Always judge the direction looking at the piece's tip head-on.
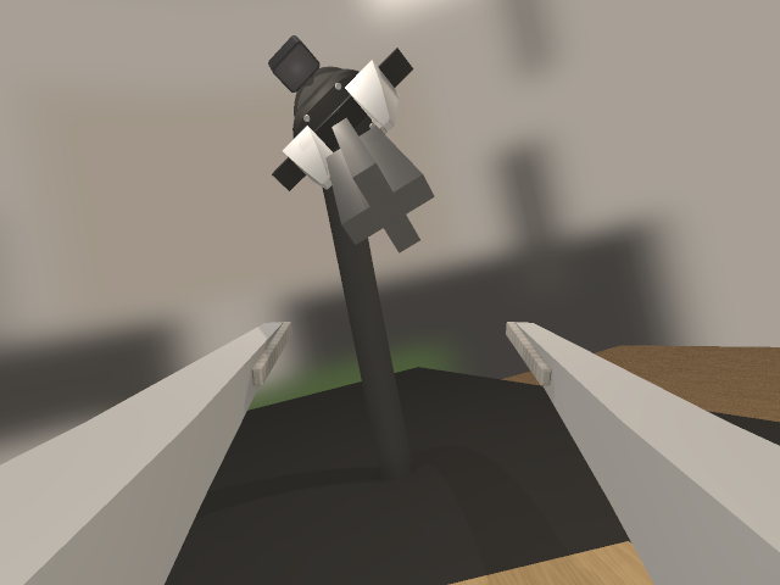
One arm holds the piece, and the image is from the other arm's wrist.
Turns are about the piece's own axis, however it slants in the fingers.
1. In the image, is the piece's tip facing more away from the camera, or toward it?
toward

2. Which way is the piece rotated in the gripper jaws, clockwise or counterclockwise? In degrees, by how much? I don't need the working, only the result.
clockwise, 12 degrees

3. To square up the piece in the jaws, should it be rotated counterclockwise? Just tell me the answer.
yes
